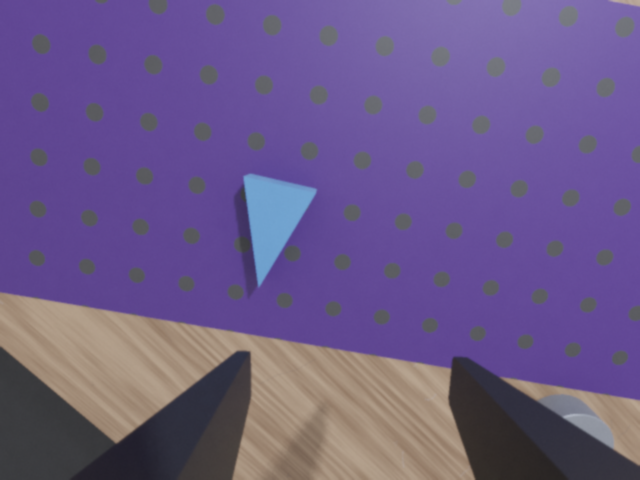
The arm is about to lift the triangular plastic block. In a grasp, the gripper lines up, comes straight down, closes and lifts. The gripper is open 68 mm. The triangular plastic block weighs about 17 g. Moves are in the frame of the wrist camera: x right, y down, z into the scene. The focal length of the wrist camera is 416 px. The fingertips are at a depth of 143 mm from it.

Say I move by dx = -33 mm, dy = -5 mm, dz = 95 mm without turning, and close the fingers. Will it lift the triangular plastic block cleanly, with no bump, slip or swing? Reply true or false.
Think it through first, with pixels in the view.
Open fingertips: (220, 311) and (339, 314)
Their height above the table: 5 mm
Way in: clear.
Between the pads: nothing. They close 11 mm to the side of it.
Answer: false

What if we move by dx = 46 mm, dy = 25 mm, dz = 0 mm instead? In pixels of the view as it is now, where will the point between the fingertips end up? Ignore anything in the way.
(485, 447)

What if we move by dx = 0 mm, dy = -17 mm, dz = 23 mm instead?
(346, 313)
